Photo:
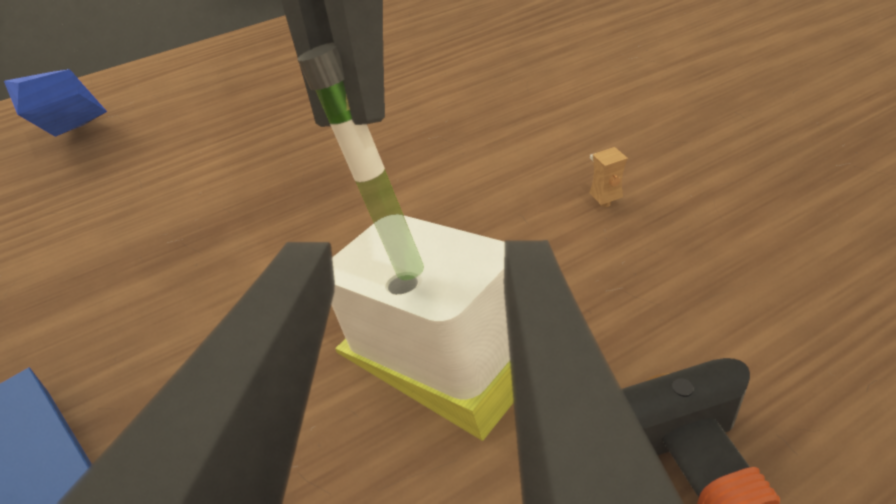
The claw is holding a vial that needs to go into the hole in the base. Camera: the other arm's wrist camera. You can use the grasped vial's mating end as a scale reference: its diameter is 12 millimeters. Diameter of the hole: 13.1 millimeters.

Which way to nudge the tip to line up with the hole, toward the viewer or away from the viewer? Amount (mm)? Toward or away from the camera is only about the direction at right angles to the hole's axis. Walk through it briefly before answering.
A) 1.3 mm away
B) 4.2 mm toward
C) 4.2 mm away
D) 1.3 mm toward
Tip at (411, 272), hole at (402, 283)
Gap along the axis ≈ 6.9 mm
Pushed straight in, it lands at (415, 285)
Its miss has a component of 5.9 px toward the viewer
Scale that way ≈ 1.41 px/mm
Offset = 5.9 / 1.41 = 4.2 mm
=> C
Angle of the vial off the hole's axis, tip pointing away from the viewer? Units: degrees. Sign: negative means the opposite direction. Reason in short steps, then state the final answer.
Tip at (411, 272)
50 mm back along its center line: (366, 167)
If it were straight, that would be at (377, 167)
The difference has a component of 4.4 px away from the viewer
At about 1.2 px/mm, that's 4.4 / 1.2 = 3.7 mm
Its tail end leans asin(3.7 / 50) = 4° that way, so its tip points toward the viewer
=> -4
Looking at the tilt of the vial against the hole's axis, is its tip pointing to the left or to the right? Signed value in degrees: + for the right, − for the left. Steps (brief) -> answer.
Tip at (411, 272)
50 mm back along its center line: (366, 167)
If it were straight, that would be at (377, 167)
The difference has a component of 10.3 px to the left
At about 2.69 px/mm, that's 10.3 / 2.69 = 3.8 mm
Its tail end leans asin(3.8 / 50) = 4° that way, so its tip points to the right
=> 4
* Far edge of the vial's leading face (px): (409, 265)
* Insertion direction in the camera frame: [0.22, 0.79, 0.57]
